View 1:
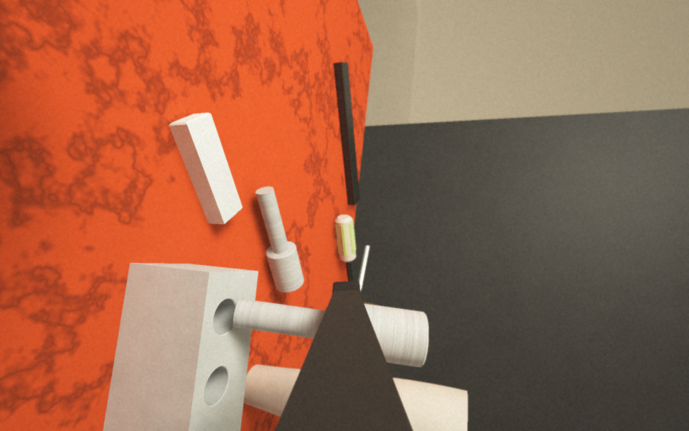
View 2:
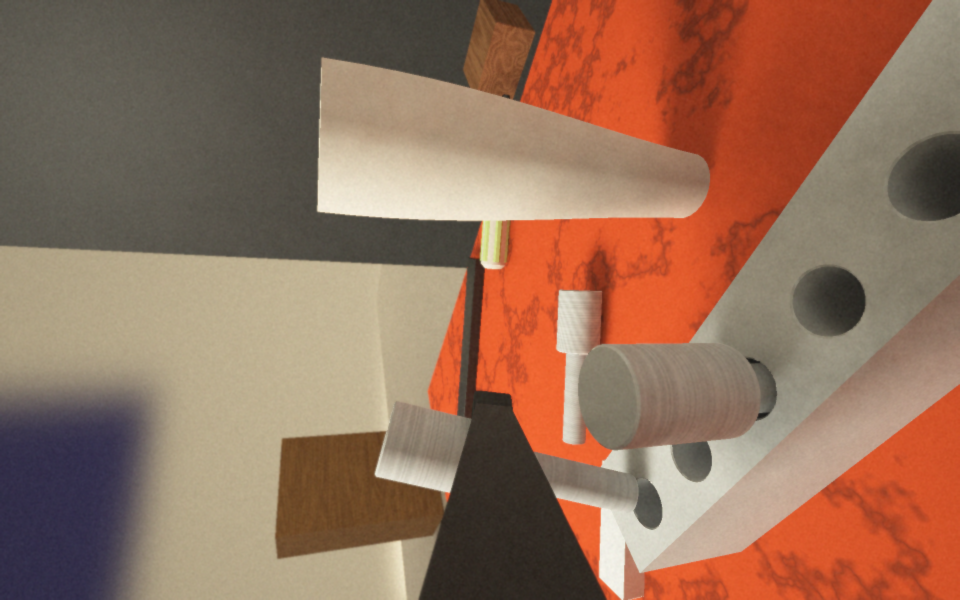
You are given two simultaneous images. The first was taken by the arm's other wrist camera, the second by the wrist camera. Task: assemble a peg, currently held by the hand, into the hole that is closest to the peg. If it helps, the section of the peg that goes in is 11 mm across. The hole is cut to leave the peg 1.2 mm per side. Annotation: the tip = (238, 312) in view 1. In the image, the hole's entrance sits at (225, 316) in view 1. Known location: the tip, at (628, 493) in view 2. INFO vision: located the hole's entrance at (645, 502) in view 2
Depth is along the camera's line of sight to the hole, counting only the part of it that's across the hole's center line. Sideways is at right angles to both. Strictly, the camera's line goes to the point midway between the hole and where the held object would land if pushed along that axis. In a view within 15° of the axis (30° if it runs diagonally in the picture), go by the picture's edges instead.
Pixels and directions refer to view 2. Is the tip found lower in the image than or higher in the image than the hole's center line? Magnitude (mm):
Higher, 3 mm

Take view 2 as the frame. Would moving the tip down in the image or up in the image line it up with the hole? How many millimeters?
Down, 3 mm

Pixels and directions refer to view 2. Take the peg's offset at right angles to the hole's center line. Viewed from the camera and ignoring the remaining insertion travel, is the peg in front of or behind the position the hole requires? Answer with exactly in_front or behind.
behind

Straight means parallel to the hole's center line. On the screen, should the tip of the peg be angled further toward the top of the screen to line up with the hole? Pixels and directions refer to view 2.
Yes

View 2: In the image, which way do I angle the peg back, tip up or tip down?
Tip up

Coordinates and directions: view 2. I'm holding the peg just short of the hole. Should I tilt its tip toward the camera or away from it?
Away from the camera.

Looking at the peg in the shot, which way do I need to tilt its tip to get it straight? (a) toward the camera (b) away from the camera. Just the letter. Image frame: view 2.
b
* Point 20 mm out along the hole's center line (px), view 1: (270, 324)
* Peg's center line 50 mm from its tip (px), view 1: (362, 330)
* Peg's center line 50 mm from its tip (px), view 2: (467, 456)
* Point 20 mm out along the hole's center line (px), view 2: (586, 511)
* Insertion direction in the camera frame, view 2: [0.94, 0.02, 0.34]
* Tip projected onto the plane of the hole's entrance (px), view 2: (636, 492)
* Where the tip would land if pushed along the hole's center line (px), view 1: (232, 311)
